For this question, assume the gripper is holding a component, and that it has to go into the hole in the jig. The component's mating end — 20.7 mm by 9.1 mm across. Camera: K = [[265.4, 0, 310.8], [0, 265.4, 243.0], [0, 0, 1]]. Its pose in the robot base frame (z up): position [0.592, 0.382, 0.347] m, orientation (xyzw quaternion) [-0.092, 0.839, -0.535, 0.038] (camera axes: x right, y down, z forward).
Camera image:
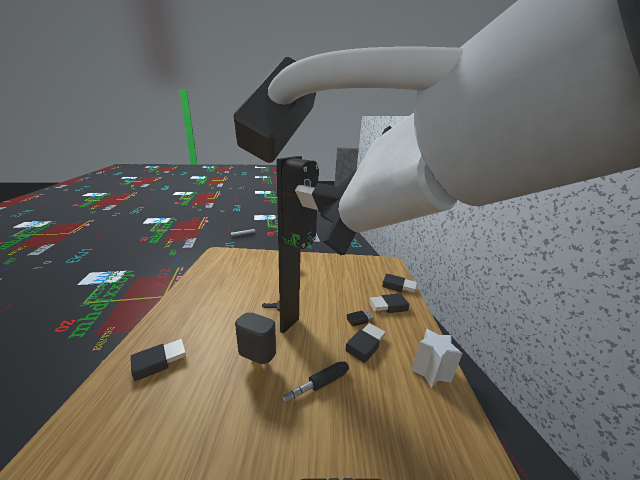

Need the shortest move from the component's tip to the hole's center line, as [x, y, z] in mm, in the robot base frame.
[-3.8, -8.9, 0.5]
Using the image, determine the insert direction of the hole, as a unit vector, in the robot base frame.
[0.92, -0.39, 0.00]
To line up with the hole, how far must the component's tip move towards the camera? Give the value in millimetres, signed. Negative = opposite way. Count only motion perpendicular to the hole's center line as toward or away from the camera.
-9.1
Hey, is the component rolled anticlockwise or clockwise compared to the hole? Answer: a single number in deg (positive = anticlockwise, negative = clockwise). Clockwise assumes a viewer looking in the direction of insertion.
37
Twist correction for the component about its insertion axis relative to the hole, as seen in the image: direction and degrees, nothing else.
clockwise 37°
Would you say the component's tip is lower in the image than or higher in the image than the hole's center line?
Lower
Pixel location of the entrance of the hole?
(307, 191)
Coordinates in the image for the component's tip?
(301, 194)
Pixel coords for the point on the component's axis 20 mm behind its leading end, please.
(321, 198)
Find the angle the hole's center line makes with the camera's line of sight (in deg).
56
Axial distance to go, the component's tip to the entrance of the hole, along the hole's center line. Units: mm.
0.5 mm
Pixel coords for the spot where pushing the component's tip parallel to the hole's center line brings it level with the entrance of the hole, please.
(300, 194)
